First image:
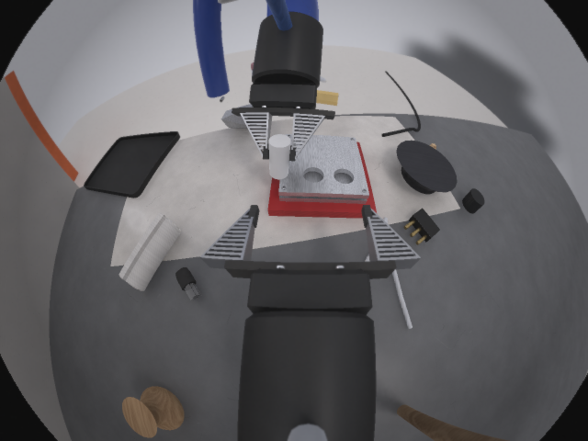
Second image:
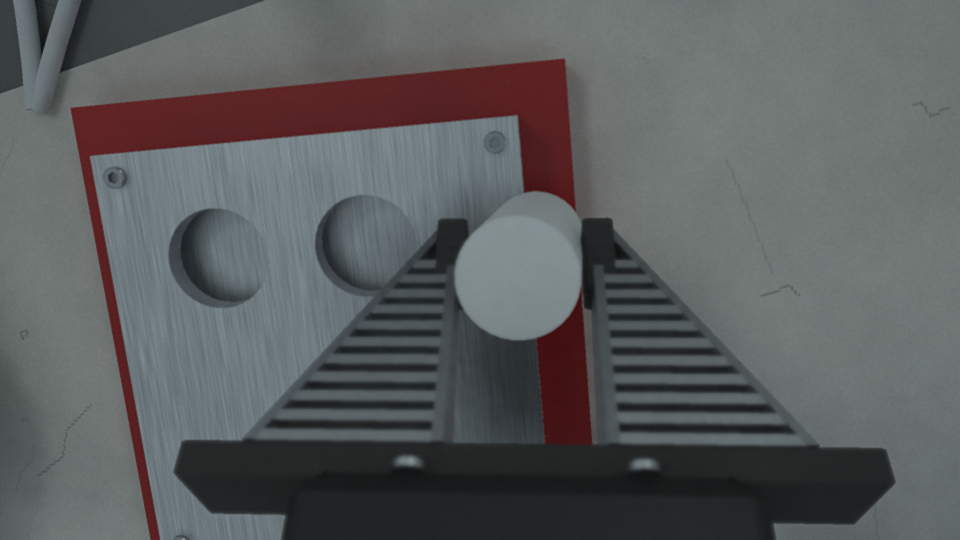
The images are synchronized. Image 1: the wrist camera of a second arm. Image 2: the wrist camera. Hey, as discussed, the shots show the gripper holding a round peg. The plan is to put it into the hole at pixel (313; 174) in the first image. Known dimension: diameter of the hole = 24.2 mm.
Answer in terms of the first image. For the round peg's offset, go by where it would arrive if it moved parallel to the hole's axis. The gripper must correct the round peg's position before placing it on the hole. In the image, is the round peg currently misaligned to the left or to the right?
To the left

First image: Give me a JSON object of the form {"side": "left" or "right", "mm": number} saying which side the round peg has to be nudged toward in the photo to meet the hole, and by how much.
{"side": "right", "mm": 40}

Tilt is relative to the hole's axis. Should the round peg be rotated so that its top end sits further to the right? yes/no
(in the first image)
no

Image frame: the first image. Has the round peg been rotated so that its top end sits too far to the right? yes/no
yes

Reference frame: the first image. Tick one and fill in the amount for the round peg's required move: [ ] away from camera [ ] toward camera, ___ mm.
Toward camera, 3 mm
